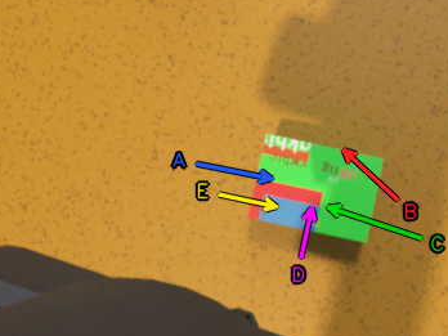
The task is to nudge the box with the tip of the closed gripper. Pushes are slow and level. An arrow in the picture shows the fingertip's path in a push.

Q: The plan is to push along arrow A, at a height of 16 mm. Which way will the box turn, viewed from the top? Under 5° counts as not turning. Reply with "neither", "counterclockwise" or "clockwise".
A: neither
